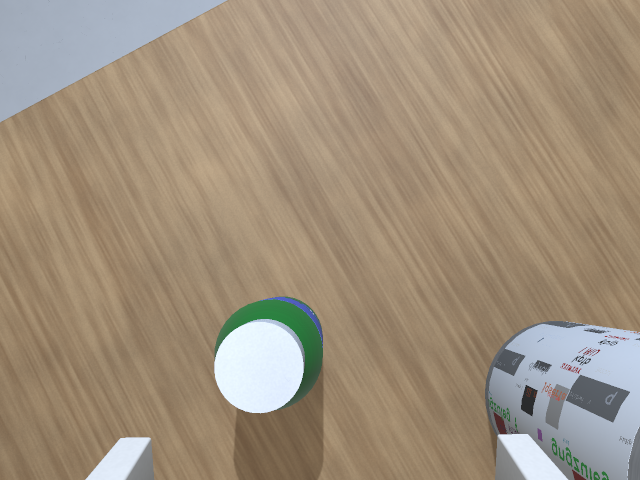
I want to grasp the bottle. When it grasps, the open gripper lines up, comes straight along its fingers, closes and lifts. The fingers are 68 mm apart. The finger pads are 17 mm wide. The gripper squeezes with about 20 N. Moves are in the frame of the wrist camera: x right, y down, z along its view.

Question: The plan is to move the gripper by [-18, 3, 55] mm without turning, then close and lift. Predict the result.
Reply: It's held firmly, and lifts cleanly.

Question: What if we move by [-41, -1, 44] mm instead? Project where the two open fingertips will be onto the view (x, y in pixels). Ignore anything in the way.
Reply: [69, 395] and [298, 393]

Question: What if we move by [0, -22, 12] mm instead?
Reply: [172, 353] and [475, 350]

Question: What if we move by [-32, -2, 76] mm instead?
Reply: [142, 363] and [328, 361]

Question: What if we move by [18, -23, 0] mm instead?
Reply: [246, 362] and [587, 358]

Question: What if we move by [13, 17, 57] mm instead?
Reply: [258, 436] and [467, 434]

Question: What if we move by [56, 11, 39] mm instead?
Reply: [398, 443] and [638, 441]
